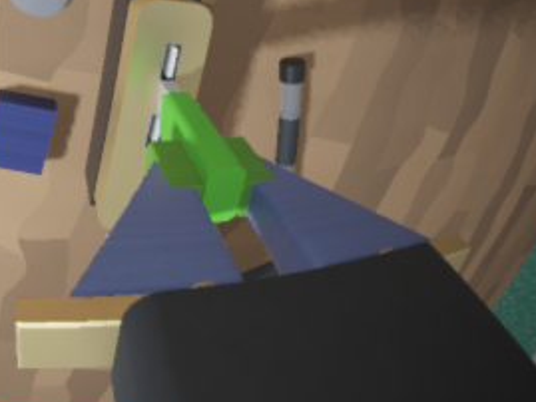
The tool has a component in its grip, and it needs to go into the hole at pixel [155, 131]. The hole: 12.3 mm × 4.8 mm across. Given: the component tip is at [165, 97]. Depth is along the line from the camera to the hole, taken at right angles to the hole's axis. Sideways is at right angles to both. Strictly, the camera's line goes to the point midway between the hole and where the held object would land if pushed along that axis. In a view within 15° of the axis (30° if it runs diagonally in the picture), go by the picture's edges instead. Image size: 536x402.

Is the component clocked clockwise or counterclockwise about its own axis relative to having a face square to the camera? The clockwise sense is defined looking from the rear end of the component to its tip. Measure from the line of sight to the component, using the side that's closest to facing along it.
clockwise
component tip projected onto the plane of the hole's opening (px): [164, 97]
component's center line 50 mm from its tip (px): [217, 186]
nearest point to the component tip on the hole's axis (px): [155, 131]
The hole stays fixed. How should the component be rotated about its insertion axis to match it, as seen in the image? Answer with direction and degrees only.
clockwise 6 degrees
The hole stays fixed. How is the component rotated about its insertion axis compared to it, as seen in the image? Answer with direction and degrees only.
counterclockwise 6 degrees
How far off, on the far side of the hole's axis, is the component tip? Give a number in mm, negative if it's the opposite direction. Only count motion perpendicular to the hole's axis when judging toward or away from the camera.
-9
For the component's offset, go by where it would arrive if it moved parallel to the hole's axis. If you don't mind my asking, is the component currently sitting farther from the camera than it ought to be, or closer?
closer
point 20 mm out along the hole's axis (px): [171, 163]
